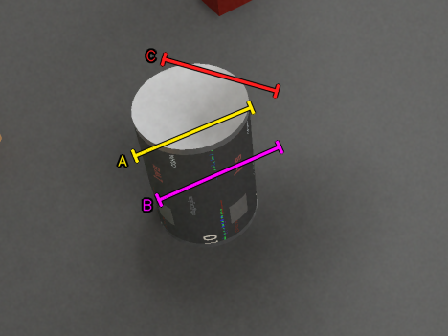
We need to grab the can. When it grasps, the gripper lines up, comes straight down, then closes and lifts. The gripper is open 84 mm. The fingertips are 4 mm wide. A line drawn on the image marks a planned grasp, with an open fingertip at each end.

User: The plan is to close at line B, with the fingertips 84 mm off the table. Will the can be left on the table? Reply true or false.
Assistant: true
